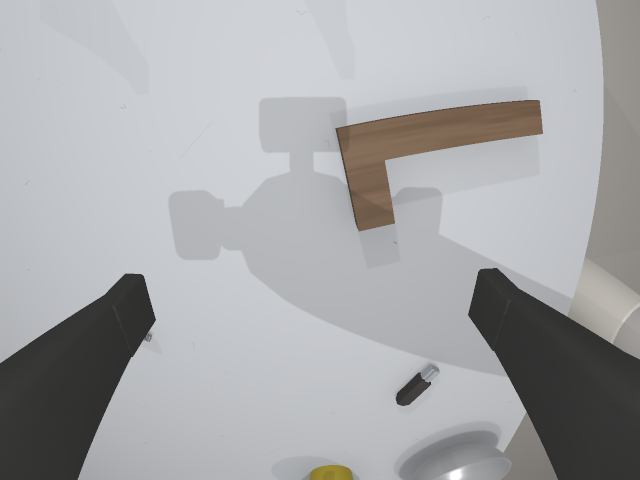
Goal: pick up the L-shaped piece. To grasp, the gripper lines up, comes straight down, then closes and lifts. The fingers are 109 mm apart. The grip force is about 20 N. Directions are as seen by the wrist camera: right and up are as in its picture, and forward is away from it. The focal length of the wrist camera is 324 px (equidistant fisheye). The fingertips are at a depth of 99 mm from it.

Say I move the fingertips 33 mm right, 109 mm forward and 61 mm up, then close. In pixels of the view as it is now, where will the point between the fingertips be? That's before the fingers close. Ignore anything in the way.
(365, 174)

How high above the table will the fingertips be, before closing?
9 mm

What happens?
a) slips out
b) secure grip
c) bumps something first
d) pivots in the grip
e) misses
b

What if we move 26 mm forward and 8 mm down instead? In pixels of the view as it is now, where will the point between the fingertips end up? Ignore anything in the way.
(313, 309)

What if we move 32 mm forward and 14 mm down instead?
(313, 319)

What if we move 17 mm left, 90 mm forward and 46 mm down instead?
(288, 346)

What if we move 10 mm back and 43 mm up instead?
(310, 153)

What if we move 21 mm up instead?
(311, 233)

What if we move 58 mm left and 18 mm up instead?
(143, 243)

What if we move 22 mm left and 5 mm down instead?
(242, 314)

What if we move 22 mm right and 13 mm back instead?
(389, 308)
